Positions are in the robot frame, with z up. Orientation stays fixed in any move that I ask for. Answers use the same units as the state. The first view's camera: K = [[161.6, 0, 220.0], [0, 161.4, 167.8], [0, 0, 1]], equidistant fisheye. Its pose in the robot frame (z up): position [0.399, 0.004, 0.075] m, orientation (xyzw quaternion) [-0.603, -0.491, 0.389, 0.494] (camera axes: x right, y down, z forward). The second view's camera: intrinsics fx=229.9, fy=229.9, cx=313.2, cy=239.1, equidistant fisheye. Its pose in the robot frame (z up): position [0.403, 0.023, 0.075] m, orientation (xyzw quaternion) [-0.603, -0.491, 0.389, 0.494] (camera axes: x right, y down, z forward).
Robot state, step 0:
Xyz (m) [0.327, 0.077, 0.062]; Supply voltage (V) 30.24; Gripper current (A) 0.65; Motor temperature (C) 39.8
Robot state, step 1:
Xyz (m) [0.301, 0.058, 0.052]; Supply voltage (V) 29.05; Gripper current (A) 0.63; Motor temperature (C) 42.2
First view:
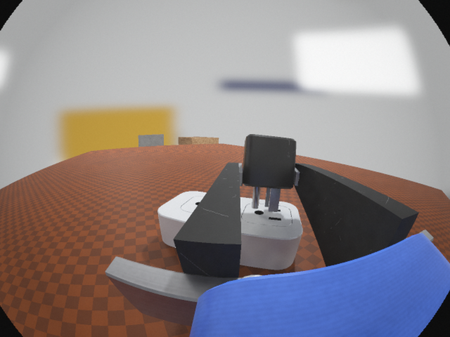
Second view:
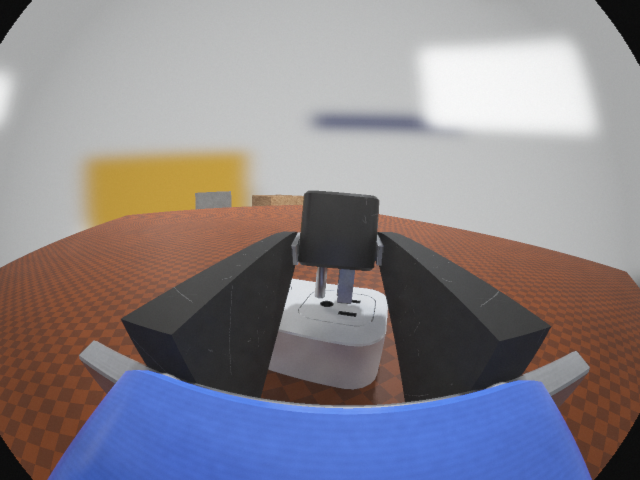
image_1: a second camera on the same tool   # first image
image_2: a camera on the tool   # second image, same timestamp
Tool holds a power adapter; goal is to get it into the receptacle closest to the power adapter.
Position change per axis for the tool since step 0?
[-0.026, -0.019, -0.010]
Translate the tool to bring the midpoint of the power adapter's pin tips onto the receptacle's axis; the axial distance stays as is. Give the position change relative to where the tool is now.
[0.002, 0.003, 0.000]
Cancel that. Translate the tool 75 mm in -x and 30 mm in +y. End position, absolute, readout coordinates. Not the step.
[0.226, 0.088, 0.052]
